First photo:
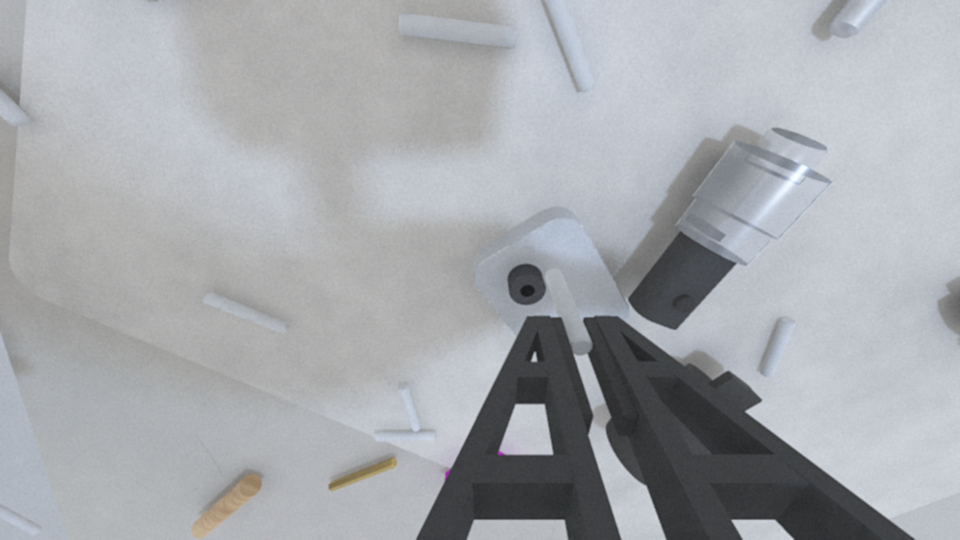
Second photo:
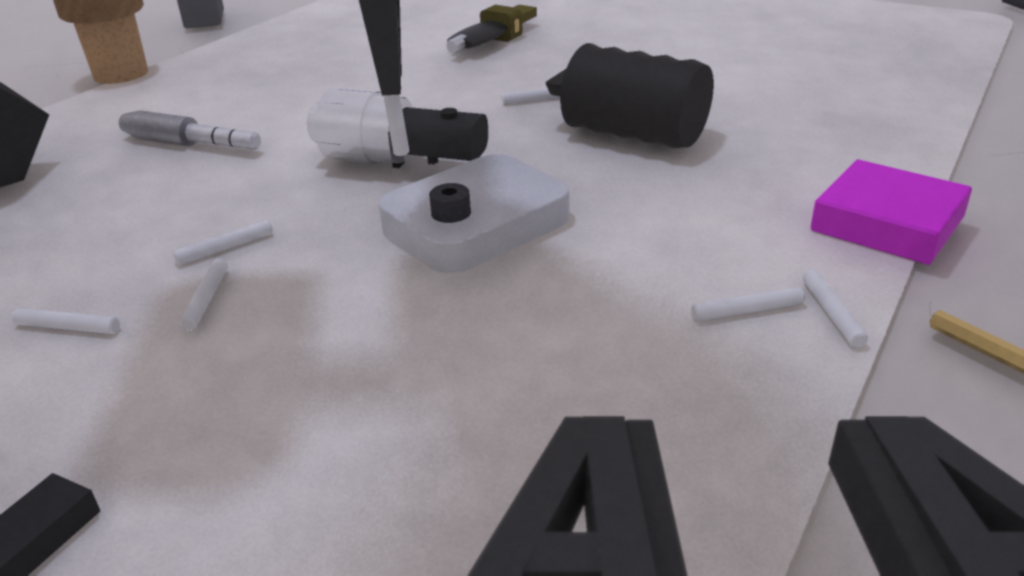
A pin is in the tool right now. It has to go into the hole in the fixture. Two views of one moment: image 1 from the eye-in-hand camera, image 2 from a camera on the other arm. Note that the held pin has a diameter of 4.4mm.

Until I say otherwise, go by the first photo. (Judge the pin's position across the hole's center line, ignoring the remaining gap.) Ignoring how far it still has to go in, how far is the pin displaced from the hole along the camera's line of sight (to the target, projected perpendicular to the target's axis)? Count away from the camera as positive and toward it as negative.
-10.3 mm
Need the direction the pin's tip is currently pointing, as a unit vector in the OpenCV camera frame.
[0.01, -0.45, 0.89]
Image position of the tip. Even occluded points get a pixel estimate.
(553, 274)
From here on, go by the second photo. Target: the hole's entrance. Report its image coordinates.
(449, 191)
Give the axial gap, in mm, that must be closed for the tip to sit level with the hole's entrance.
10.7 mm
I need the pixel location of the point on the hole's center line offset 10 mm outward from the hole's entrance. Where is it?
(446, 159)
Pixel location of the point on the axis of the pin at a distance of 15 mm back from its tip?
(392, 102)
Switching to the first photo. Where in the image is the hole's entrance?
(527, 290)
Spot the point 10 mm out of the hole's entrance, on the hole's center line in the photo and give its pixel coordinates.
(531, 310)
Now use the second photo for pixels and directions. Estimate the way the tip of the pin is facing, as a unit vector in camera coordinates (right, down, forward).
[0.09, 0.82, 0.56]
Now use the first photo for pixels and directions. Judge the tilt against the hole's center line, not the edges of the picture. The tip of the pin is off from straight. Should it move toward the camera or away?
toward
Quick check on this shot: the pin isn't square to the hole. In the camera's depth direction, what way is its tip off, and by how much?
Away from the camera, 3°
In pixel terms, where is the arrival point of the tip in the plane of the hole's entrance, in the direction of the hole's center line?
(546, 255)
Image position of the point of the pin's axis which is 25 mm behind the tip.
(576, 334)
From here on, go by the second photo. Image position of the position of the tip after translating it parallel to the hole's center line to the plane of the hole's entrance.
(405, 187)
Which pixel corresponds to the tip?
(401, 153)
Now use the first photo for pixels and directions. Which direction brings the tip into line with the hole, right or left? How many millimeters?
Left, 8.1 mm
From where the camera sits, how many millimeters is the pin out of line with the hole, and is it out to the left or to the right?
8.1 mm, to the right
